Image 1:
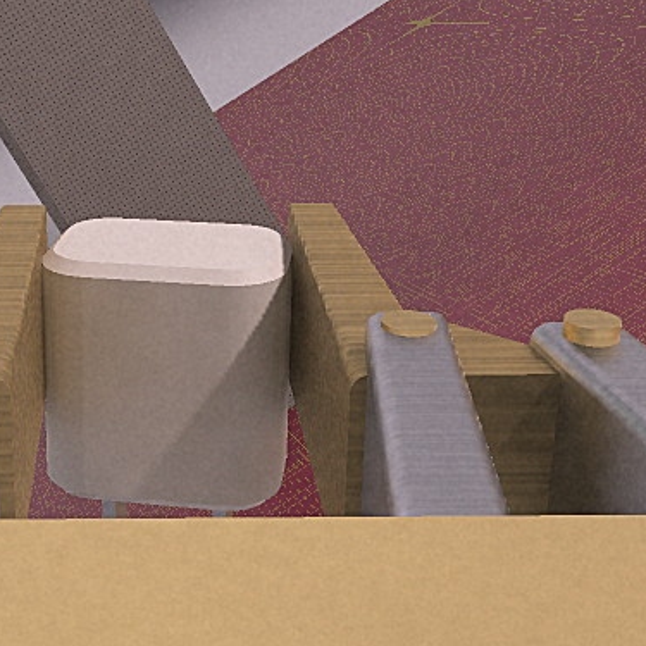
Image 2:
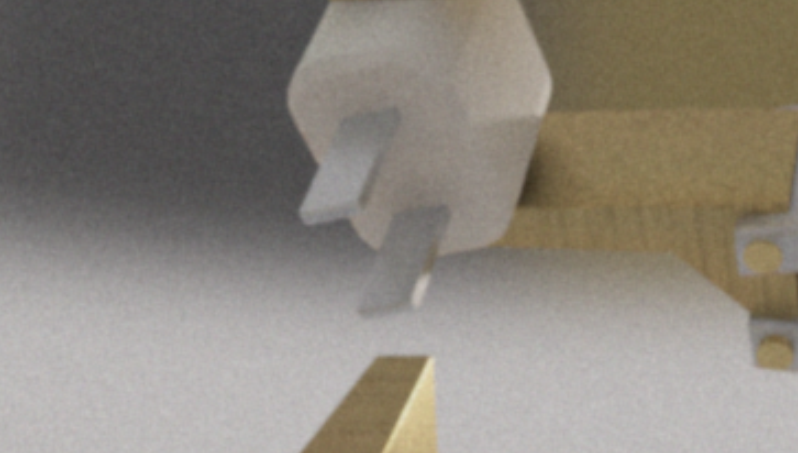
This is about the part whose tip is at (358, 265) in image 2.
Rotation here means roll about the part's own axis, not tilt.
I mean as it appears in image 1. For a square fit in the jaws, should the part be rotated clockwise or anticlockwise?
Anticlockwise

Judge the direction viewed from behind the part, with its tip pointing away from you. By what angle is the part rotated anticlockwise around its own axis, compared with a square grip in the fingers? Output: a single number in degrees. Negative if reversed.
-11.0

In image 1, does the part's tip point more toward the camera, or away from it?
Away

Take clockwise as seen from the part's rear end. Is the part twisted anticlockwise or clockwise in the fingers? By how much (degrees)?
11.0° clockwise
